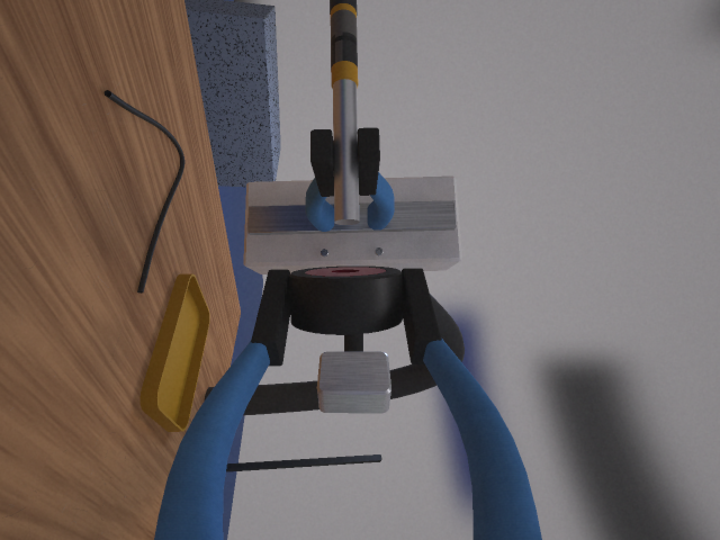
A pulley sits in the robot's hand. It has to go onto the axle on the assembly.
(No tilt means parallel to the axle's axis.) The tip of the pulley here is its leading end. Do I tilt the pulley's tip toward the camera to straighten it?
No.
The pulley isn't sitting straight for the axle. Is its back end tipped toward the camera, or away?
Away
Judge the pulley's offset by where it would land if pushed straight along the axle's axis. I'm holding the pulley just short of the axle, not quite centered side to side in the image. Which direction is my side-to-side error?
Leftward.
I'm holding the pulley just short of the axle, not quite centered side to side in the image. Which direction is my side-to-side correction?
Rightward.
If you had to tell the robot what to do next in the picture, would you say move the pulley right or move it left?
I'd say move it right.
